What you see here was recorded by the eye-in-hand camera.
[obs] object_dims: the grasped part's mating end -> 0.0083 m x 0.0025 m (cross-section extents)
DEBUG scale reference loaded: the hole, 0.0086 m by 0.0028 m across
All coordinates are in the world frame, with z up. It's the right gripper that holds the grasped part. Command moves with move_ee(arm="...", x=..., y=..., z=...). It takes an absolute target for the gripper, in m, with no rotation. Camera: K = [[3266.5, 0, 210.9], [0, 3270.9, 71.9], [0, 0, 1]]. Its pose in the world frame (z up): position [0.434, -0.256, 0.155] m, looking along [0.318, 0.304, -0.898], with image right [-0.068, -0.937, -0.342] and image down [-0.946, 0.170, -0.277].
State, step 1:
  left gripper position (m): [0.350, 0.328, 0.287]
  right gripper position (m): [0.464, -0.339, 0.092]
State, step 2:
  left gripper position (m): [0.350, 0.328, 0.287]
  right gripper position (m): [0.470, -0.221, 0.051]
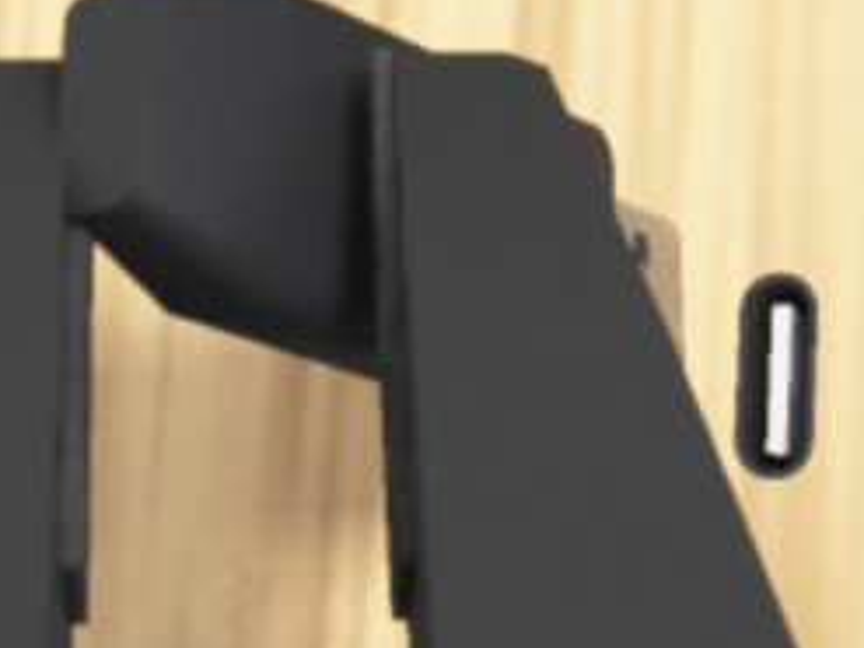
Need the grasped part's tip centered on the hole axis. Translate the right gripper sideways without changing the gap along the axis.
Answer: move_ee(arm="right", x=0.470, y=-0.223, z=0.051)
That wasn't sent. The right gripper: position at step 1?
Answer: [0.464, -0.339, 0.092]
